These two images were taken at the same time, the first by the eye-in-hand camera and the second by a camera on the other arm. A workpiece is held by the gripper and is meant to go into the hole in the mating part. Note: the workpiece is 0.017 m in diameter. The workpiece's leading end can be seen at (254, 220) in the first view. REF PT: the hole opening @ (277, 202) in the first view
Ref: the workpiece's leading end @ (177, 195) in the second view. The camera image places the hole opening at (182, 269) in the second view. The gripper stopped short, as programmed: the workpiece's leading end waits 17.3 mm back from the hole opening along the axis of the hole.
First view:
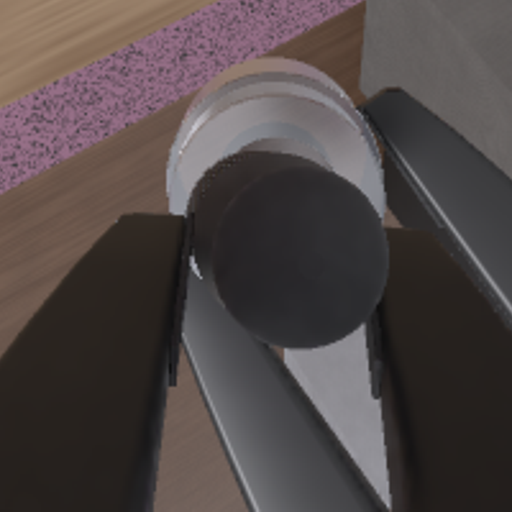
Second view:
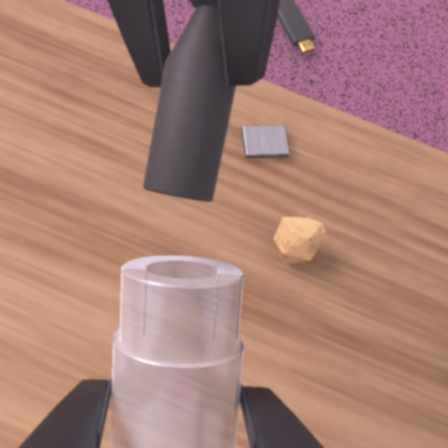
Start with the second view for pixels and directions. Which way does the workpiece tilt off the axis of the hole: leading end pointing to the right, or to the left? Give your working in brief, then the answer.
Leading end at (177, 195)
30 mm back along its center line: (202, 66)
If it were straight, that would be at (184, 62)
The difference has a component of 18.2 px to the right
At about 4.4 px/mm, that's 18.2 / 4.4 = 4.1 mm
Its rear end leans asin(4.1 / 30) = 8° that way, so its leading end points to the left
Answer: left
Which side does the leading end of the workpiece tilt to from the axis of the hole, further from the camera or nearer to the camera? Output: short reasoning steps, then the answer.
If it were straight, the workpiece would be seen about 84° from end-on
It's seen about 87° from end-on
Its rear end leans 87 - 84 = 3° further from the camera, so its leading end points nearer to the camera
Answer: nearer
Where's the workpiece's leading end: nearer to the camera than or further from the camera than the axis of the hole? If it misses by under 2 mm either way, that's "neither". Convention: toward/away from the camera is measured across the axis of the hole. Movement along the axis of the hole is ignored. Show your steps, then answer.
Leading end at (177, 195), hole at (182, 269)
Gap along the axis ≈ 17.3 mm
Pushed straight in, it lands at (173, 266)
Its miss has a component of 2.5 px further from the camera
Scale that way ≈ 1.01 px/mm
Offset = 2.5 / 1.01 = 2.5 mm
Answer: further
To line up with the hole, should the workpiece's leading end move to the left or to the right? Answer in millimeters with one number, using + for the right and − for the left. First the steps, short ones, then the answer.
Leading end at (177, 195), hole at (182, 269)
Gap along the axis ≈ 17.3 mm
Pushed straight in, it lands at (173, 266)
Its miss has a component of 8.7 px to the left
Scale that way ≈ 4.12 px/mm
Offset = 8.7 / 4.12 = 2.1 mm
Answer: 2.1
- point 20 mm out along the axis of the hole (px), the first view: (280, 232)
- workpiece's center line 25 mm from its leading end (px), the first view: (274, 236)
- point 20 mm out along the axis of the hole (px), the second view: (187, 185)
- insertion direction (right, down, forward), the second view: [-0.05, 0.97, 0.22]
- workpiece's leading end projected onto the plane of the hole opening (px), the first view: (254, 195)
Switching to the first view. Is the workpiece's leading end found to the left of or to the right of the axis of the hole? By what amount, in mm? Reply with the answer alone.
left, 3.1 mm
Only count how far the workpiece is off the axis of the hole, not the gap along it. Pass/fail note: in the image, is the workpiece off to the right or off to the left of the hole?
Off to the left
